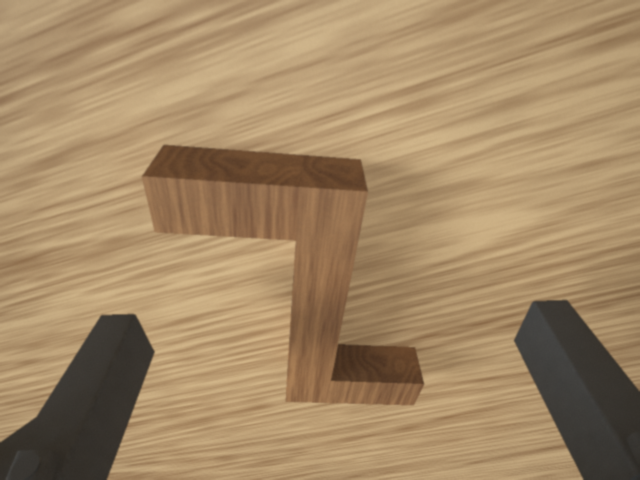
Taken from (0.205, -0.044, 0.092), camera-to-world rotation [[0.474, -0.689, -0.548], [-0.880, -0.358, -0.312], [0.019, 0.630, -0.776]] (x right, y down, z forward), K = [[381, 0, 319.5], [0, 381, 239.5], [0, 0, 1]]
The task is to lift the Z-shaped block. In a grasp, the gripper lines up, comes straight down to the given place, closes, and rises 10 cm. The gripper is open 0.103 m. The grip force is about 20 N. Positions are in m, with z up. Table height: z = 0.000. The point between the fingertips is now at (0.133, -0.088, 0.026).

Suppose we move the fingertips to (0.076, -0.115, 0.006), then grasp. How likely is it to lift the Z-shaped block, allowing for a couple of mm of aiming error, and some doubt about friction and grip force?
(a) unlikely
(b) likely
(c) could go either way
c
